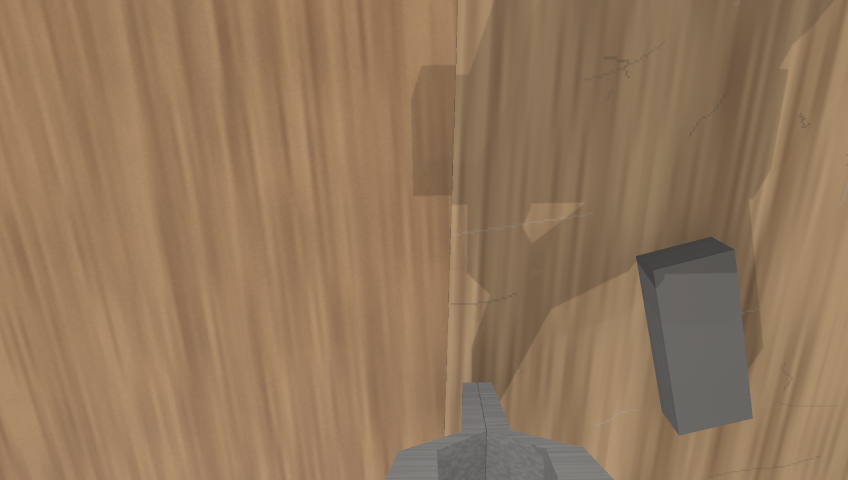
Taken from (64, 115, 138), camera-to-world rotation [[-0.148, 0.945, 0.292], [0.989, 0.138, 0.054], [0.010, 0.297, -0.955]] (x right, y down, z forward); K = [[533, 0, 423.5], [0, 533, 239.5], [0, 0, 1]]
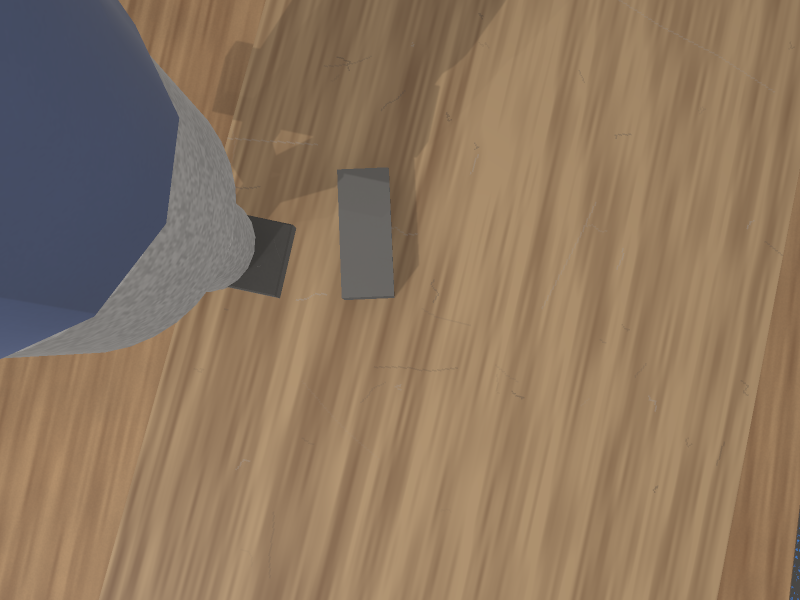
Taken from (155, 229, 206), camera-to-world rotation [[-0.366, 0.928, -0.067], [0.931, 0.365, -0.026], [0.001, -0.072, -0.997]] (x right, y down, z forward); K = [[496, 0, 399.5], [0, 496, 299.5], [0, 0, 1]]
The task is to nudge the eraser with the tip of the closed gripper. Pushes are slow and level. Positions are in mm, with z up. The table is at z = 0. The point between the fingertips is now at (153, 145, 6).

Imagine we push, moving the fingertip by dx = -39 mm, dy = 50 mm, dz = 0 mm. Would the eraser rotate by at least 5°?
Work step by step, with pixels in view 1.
The push goes from (476, 411) to (682, 312).
In view 1, it goes mostly right.
The center of mass is at (694, 338).
The push's line passes above the center of mass.
Pushing right, above the center of mass, turns it clockwise.
Answer: Yes
